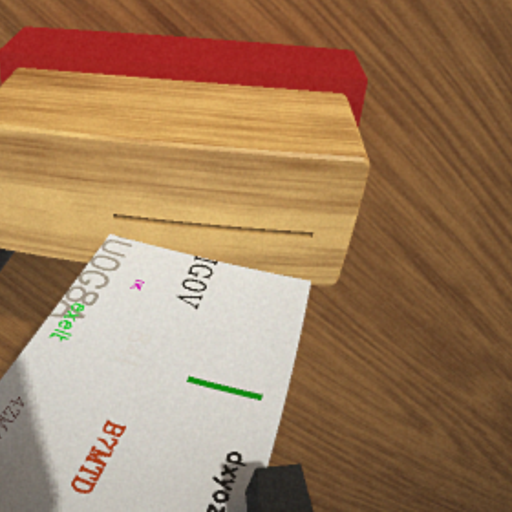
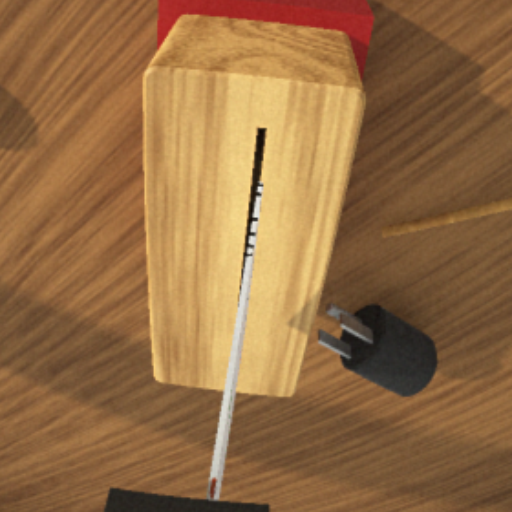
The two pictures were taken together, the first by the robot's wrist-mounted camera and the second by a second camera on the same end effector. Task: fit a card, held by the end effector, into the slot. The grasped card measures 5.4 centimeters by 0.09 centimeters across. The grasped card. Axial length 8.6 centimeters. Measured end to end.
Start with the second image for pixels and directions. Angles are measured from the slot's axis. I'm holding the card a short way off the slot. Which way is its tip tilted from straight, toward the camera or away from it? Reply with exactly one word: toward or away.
toward

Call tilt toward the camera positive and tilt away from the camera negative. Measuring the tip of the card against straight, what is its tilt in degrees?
+12°

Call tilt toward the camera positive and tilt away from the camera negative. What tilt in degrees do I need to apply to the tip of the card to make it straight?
-12°

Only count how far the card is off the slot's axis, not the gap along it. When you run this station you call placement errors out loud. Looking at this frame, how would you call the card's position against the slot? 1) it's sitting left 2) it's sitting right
2

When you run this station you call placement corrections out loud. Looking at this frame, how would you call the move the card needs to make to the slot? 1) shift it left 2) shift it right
1

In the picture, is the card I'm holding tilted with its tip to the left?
No

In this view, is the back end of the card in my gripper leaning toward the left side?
Yes

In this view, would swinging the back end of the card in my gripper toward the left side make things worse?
Yes
